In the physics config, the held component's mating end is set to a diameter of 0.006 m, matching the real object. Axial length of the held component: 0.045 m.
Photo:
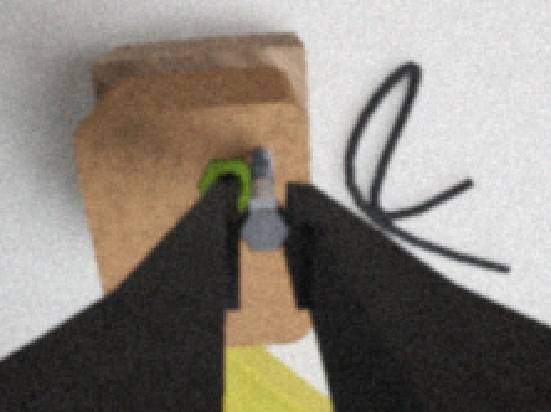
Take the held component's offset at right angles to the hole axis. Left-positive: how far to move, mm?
9.1 mm

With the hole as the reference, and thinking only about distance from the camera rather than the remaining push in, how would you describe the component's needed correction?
Further from the camera

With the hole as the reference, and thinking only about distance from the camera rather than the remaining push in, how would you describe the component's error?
Closer to the camera than the target
